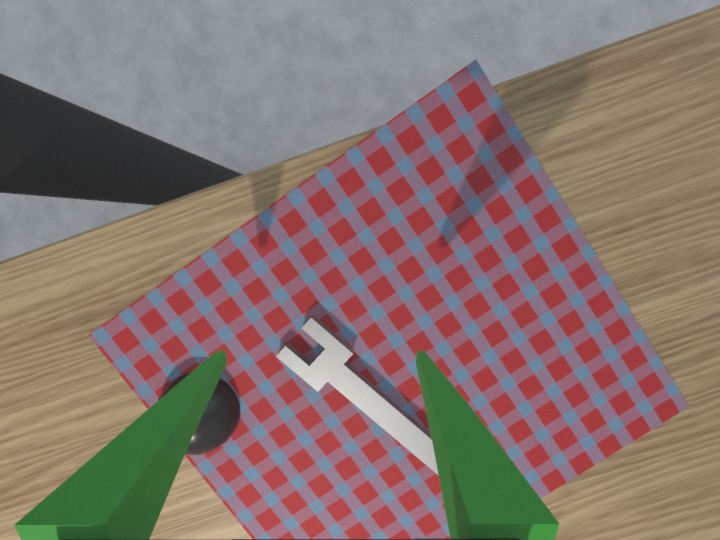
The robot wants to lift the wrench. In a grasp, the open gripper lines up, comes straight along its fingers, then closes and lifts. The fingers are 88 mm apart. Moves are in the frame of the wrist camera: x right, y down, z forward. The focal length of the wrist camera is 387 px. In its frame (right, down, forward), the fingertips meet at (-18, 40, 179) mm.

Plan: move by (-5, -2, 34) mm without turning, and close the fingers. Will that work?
No.
